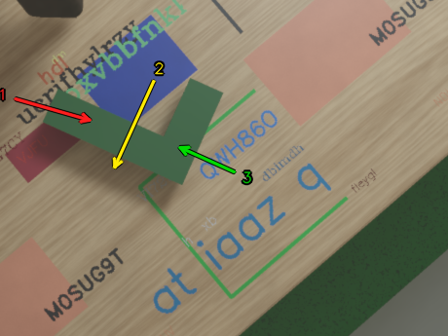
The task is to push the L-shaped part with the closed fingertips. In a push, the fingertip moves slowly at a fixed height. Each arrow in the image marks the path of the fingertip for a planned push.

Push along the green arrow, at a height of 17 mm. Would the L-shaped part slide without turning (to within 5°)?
Yes
